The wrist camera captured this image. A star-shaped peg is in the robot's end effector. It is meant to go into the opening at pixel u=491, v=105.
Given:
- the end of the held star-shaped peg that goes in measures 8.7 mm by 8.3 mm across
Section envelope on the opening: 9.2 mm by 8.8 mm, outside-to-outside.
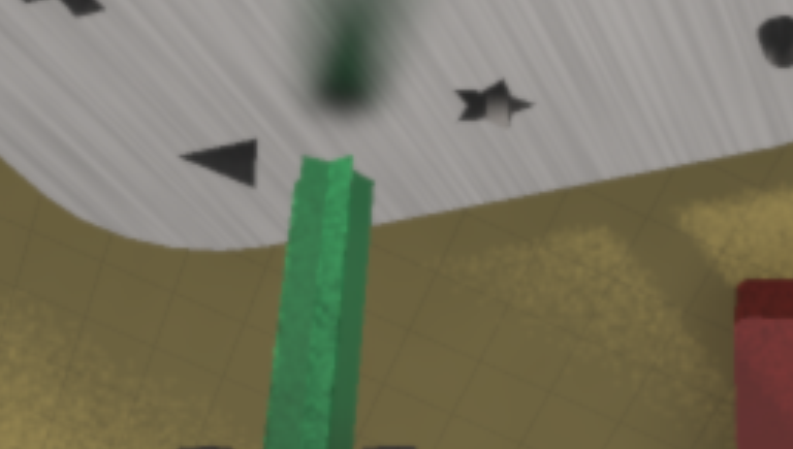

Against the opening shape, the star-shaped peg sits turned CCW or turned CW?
CW
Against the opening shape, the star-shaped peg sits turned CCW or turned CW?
CW
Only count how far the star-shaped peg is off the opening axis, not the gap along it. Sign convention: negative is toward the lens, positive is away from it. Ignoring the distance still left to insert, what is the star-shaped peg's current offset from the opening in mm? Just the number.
7.8
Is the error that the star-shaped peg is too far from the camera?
Yes
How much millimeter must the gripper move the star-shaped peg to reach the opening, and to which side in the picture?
16.4 mm to the right
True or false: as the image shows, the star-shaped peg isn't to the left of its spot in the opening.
False
